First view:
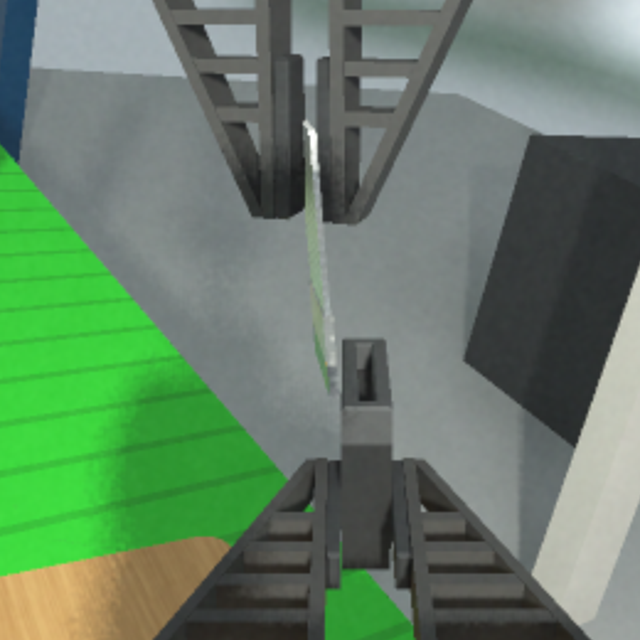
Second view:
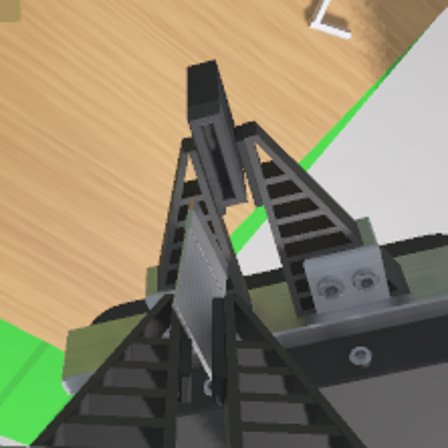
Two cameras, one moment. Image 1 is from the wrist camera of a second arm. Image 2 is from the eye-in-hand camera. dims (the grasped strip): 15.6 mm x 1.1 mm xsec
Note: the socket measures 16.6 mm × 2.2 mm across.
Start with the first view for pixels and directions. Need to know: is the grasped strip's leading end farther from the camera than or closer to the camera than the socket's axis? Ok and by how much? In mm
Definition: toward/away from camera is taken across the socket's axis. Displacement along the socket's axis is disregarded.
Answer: 11.3 mm closer
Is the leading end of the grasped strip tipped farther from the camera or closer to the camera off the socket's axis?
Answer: closer
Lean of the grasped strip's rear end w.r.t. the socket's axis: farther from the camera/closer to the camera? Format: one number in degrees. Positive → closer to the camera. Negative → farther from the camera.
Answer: -5
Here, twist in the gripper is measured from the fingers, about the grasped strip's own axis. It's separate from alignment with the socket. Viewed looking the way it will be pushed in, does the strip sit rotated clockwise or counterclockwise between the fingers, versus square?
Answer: counterclockwise
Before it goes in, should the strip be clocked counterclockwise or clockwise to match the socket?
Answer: clockwise
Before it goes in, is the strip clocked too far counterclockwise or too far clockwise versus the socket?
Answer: counterclockwise
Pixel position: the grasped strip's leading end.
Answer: (326, 373)
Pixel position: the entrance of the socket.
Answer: (365, 370)
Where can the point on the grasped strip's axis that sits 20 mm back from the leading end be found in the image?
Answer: (313, 215)
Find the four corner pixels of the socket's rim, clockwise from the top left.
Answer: (356, 343), (371, 343), (375, 399), (358, 399)
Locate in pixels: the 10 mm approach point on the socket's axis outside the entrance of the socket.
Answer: (365, 301)
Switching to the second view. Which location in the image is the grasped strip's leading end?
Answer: (209, 232)
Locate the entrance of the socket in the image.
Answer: (218, 162)
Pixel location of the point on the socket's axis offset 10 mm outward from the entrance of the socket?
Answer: (220, 192)
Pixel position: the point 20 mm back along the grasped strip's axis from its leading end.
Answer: (200, 299)
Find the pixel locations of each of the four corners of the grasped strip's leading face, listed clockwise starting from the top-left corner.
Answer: (189, 199), (195, 197), (227, 264), (222, 265)
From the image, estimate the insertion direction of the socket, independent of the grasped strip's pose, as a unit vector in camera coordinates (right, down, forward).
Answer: [0.01, -0.42, 0.91]
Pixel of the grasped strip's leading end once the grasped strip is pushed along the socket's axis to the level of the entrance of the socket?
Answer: (208, 216)
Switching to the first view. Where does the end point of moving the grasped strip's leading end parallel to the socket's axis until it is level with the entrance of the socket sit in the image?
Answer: (326, 411)
